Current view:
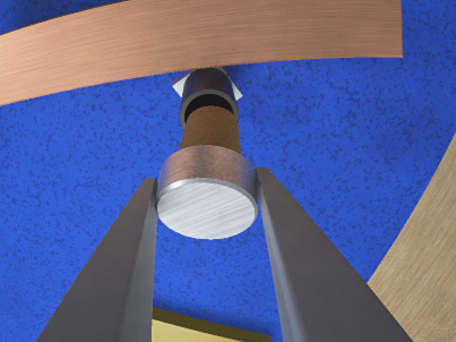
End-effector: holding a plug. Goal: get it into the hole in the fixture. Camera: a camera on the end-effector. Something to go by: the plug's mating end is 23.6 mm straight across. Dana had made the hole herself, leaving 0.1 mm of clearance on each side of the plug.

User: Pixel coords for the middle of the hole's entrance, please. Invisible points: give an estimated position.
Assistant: (209, 117)
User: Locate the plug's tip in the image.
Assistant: (212, 126)
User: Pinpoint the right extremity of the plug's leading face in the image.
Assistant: (238, 126)
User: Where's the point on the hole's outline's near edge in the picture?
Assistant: (207, 93)
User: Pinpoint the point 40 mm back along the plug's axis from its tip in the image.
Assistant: (206, 209)
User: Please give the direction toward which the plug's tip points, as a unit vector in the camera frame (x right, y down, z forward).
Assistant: [0.03, -0.78, 0.62]
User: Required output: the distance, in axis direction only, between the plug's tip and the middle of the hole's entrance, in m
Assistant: 0.031 m
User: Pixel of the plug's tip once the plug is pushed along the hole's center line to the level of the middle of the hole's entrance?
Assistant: (210, 101)
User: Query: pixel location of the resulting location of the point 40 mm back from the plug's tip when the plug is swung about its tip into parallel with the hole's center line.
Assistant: (216, 178)
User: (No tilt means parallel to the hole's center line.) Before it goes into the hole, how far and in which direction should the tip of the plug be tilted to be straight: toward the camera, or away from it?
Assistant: 18° away from the camera
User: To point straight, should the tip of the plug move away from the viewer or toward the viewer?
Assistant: away
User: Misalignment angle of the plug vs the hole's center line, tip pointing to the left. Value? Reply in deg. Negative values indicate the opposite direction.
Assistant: -5
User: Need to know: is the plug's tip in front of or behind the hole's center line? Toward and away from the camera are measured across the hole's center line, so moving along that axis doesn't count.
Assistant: in front
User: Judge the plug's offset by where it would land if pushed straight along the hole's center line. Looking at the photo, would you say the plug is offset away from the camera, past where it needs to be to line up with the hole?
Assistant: No
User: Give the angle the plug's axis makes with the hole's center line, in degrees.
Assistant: 19 degrees
